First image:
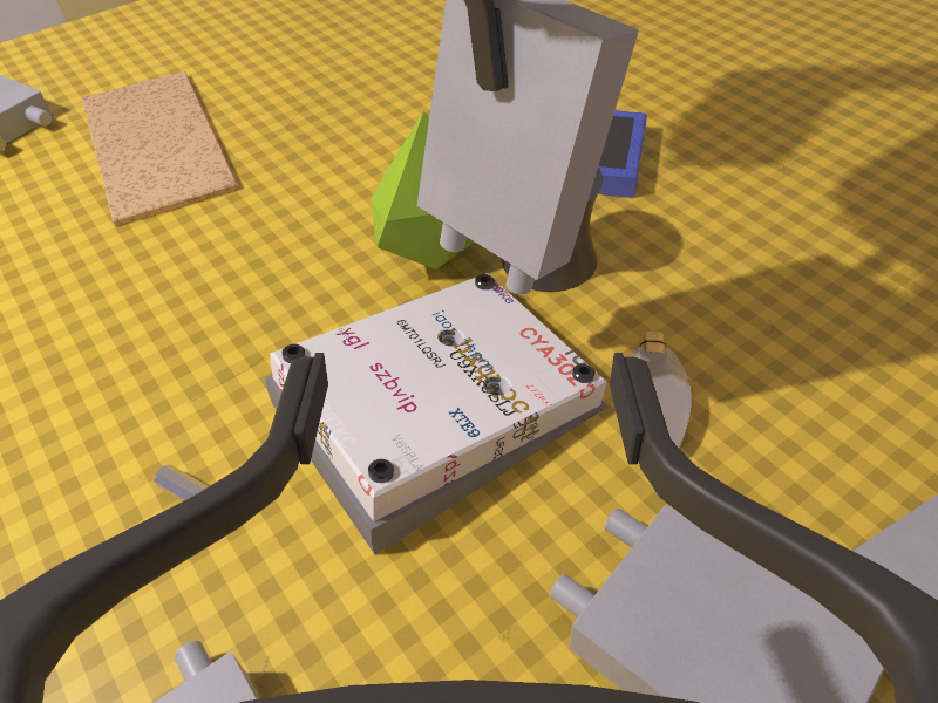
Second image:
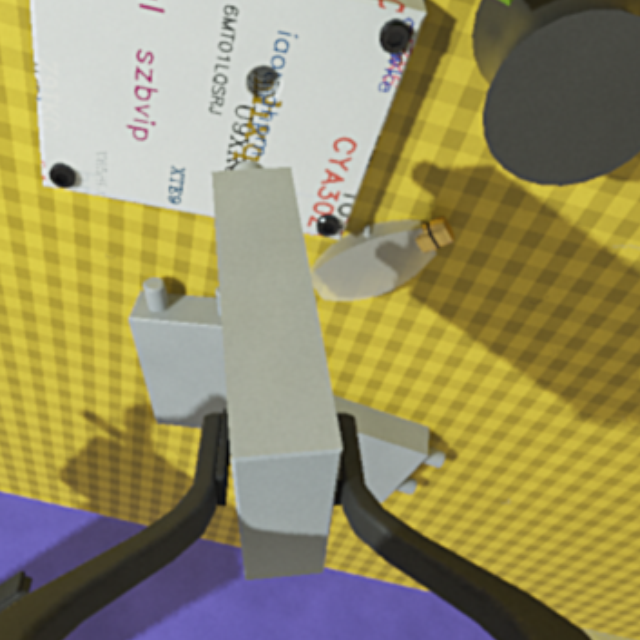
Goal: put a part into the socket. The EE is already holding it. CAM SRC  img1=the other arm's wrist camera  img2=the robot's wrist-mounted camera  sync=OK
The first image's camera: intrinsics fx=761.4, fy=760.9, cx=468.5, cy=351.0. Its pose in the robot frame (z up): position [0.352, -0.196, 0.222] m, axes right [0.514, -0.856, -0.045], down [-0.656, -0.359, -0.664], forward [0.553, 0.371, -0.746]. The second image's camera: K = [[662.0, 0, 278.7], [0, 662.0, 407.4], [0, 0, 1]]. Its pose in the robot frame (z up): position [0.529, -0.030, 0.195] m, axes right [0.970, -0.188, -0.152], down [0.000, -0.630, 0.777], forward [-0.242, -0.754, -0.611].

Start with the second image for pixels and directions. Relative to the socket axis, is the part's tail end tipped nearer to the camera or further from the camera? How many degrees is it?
Further, 1°
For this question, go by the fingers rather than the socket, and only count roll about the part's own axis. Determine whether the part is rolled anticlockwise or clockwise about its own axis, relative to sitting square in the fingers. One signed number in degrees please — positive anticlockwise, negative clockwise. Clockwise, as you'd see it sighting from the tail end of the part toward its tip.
0
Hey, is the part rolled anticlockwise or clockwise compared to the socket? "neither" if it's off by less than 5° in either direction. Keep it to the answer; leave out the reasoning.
Anticlockwise
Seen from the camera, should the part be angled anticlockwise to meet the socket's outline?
No
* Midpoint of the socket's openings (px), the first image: (473, 360)
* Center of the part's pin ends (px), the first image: (484, 266)
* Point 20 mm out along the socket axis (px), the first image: (479, 311)
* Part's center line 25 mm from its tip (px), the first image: (501, 187)
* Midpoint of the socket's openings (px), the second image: (253, 131)
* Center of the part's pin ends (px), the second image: (250, 224)
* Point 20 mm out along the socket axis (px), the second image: (251, 180)
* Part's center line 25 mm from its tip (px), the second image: (260, 308)
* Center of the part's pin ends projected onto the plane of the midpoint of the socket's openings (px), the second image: (254, 130)
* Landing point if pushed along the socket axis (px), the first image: (473, 359)
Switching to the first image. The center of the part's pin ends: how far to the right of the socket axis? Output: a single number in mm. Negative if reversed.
-0.1
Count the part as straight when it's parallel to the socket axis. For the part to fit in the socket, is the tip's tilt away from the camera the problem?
No
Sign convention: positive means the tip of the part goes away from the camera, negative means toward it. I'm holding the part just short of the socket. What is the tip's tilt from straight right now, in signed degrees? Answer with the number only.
-4
